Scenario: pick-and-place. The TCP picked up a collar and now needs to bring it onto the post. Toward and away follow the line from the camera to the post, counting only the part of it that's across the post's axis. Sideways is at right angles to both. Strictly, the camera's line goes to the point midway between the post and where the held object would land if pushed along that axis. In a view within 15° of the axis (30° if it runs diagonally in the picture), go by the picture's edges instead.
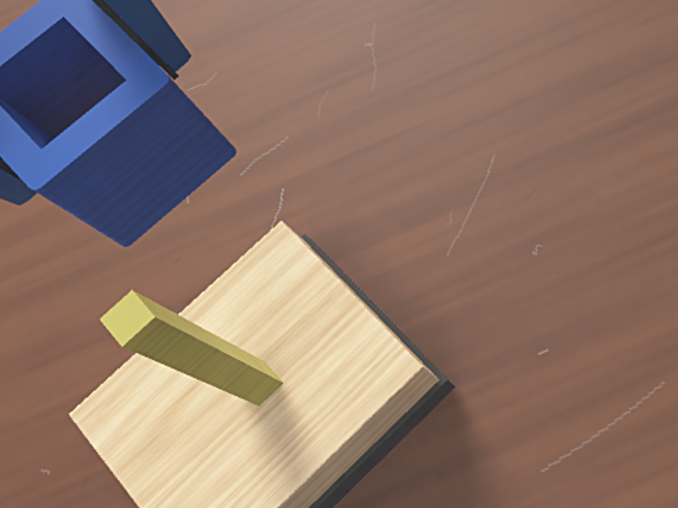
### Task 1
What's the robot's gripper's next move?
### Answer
Swing the collar's rear end 7° away from the camera, pivoting on its leading end. Shift the collar 21 mm down in the image and 2 mm away from the camera. Then slide it straight on.
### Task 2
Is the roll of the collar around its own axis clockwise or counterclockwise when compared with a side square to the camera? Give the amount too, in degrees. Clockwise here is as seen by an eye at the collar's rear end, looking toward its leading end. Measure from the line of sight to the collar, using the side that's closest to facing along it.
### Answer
Clockwise, 5°
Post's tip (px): (127, 318)
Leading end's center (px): (139, 154)
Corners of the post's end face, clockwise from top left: (99, 319), (132, 289), (155, 316), (121, 346)
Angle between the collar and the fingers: 4°
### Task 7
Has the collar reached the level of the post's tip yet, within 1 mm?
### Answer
No
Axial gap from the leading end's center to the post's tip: 20 mm
